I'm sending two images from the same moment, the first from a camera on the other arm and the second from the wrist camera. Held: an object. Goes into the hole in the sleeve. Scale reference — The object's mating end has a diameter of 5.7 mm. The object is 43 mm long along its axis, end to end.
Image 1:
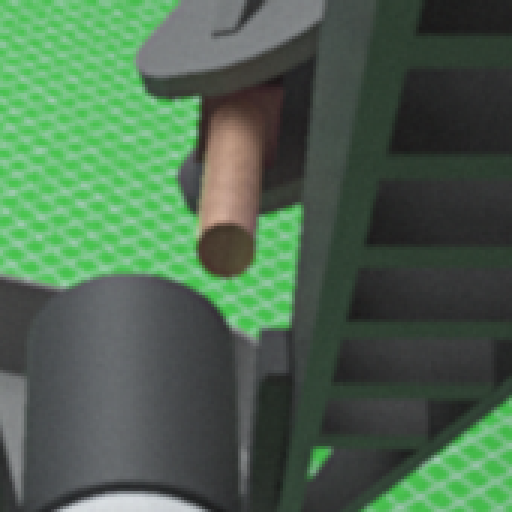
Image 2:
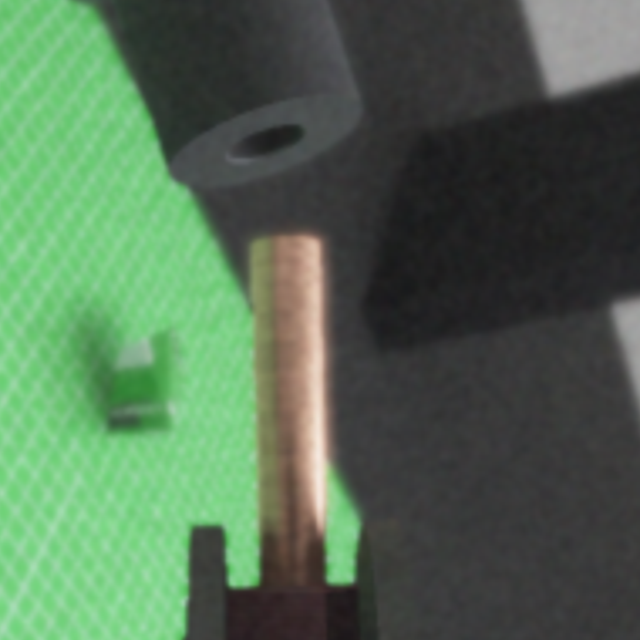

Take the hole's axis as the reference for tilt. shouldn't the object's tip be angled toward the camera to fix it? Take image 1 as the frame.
no
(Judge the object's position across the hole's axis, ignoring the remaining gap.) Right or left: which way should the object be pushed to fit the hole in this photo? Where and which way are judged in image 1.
It should be pushed to the left.
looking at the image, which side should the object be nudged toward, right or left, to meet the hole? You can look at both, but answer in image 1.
left
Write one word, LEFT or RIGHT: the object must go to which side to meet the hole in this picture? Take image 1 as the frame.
LEFT
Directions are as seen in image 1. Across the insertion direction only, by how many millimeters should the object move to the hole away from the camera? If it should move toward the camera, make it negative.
+1 mm
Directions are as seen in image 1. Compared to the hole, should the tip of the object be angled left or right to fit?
Right.
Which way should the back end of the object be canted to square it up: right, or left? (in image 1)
It should be canted left.
